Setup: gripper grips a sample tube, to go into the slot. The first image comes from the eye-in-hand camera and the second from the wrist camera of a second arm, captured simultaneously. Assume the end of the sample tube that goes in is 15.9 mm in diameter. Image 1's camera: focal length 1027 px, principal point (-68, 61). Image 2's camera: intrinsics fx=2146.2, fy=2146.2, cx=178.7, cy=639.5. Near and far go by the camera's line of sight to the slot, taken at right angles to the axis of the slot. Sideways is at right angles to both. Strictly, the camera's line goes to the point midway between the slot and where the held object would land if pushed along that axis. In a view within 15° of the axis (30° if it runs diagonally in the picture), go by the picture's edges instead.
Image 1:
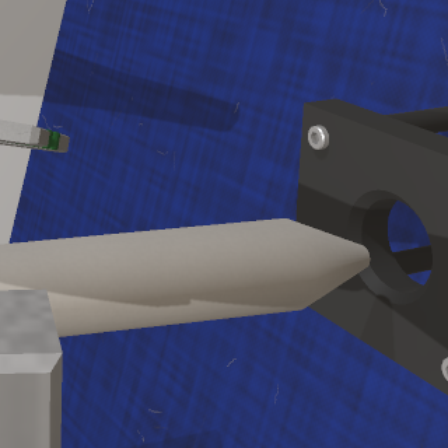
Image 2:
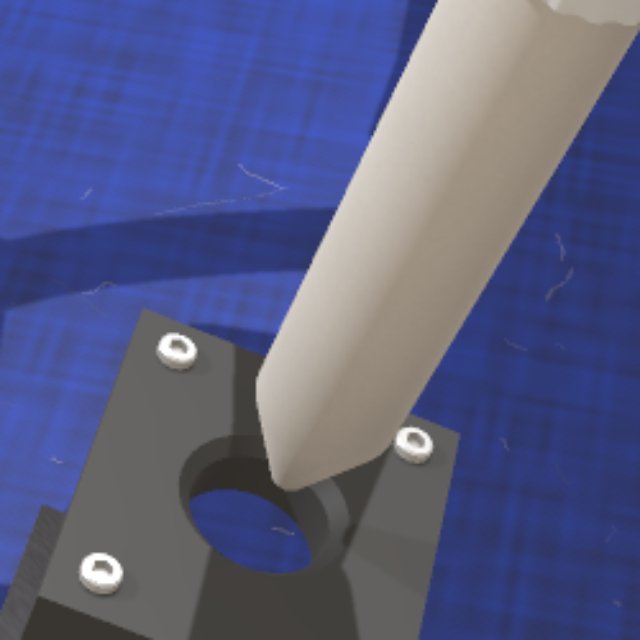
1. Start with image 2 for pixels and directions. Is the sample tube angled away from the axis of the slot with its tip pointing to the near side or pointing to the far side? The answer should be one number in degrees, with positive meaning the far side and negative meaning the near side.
8

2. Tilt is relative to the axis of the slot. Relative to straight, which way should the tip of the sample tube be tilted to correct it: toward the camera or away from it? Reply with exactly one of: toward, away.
toward
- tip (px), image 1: (363, 256)
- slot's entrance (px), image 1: (387, 246)
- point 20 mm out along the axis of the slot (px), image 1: (296, 264)
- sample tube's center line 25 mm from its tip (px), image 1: (234, 269)
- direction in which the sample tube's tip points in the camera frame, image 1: [0.98, -0.05, 0.20]
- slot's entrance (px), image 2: (264, 504)
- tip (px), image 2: (288, 475)
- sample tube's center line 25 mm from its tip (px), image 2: (359, 344)
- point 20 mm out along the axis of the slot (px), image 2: (325, 386)
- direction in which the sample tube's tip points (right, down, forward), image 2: [-0.25, 0.47, 0.85]
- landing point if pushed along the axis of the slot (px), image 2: (272, 506)
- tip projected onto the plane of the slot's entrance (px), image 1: (387, 251)

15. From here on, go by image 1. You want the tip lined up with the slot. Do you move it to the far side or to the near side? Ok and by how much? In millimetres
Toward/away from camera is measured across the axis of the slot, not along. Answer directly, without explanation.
0 mm

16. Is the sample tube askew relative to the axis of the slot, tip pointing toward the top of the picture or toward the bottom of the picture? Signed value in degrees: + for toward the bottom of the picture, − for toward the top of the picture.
5

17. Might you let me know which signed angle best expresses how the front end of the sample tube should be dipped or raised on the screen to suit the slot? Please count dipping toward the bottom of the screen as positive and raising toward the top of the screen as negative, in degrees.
-5°
